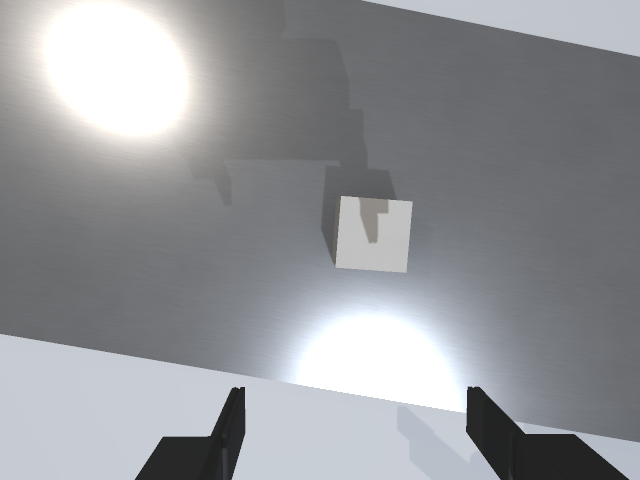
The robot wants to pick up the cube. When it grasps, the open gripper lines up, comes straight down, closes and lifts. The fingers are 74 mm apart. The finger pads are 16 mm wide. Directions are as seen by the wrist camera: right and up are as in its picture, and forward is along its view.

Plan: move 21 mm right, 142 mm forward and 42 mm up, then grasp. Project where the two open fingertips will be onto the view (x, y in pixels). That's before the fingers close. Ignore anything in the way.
(314, 261) and (424, 262)

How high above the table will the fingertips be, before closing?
6 mm

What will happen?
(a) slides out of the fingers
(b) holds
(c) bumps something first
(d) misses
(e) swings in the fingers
b
